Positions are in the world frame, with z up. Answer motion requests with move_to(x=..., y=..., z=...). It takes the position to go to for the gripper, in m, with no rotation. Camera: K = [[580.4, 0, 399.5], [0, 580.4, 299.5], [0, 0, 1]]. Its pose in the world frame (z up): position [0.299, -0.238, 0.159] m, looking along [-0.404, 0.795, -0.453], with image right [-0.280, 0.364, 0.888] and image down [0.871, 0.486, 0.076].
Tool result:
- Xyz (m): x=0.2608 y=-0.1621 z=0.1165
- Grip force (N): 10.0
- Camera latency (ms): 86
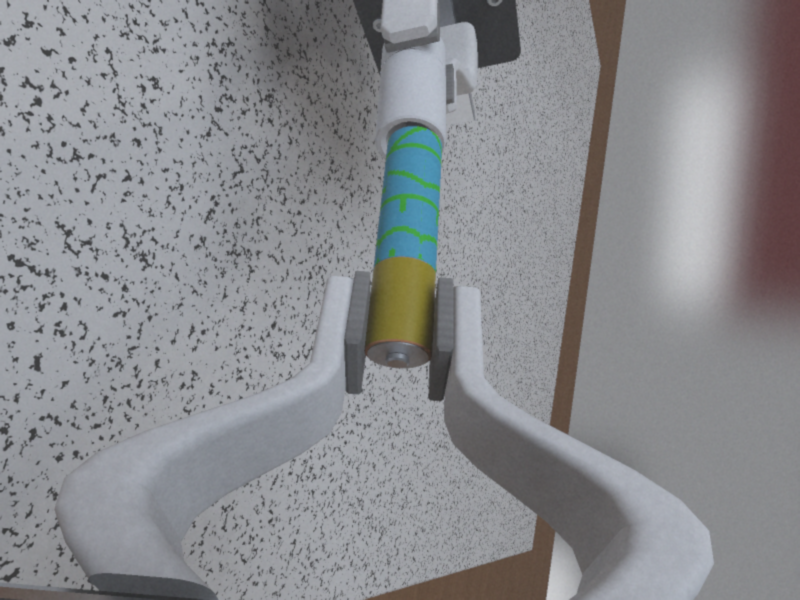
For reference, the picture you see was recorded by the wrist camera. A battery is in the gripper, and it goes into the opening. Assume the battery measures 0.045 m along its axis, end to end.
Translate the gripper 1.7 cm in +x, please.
move_to(x=0.2778, y=-0.1621, z=0.1165)
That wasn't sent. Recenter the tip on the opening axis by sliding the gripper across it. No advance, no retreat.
move_to(x=0.2630, y=-0.1434, z=0.1083)
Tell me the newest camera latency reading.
86 ms
